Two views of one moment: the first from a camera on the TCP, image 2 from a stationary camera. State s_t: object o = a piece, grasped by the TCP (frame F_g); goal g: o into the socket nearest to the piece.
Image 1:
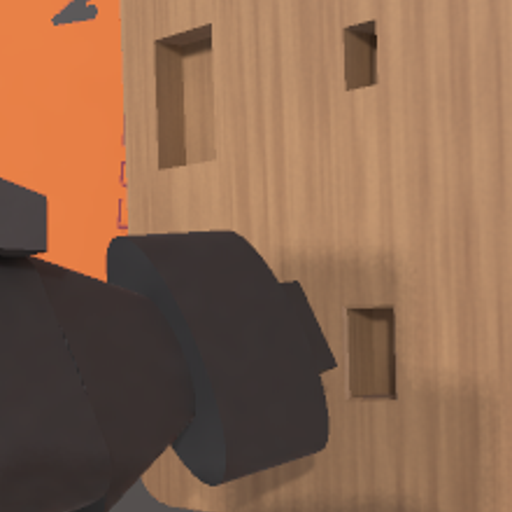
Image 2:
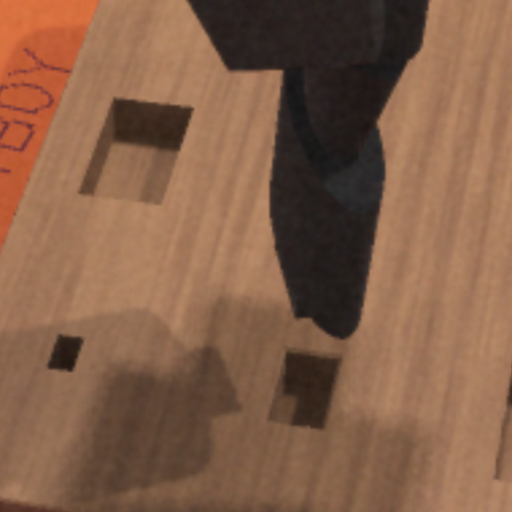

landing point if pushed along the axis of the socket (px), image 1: (367, 328)
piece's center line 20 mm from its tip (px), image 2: (326, 167)
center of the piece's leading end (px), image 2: (309, 281)
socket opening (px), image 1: (369, 353)
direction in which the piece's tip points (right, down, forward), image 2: [-0.02, 0.61, 0.79]
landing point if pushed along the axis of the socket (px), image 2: (307, 368)

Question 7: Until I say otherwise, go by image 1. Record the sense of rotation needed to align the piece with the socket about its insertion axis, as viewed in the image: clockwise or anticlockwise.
clockwise

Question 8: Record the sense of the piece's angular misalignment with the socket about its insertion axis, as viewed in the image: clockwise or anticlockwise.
anticlockwise
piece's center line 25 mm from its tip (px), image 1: (180, 354)

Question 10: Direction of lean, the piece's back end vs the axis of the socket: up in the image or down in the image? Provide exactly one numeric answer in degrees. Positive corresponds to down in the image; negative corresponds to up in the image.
+3
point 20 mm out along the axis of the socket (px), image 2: (306, 274)
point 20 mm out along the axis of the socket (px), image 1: (278, 362)
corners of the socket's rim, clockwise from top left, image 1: (345, 308), (391, 307), (394, 399), (348, 397)

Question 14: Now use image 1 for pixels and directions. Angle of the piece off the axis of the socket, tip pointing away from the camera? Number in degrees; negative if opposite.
+5

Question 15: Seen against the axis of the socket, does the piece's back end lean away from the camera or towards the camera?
towards
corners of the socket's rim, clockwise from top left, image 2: (285, 349), (339, 356), (322, 427), (266, 419)
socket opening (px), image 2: (303, 387)
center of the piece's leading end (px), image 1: (298, 333)

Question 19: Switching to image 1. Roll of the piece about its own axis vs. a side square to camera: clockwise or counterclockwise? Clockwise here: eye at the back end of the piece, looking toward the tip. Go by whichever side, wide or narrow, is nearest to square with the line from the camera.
counterclockwise

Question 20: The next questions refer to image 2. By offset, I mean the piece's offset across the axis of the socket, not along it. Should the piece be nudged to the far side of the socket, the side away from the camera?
No

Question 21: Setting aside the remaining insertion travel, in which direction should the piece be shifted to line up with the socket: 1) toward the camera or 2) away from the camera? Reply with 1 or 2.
1
